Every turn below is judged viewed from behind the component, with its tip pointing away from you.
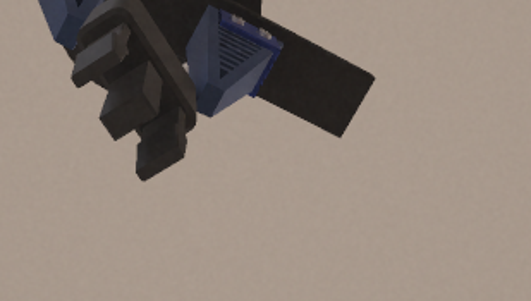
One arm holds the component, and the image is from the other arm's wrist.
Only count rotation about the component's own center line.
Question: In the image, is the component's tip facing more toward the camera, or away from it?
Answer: toward

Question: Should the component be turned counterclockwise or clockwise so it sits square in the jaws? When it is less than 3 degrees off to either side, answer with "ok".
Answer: clockwise

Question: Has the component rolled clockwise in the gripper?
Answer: no
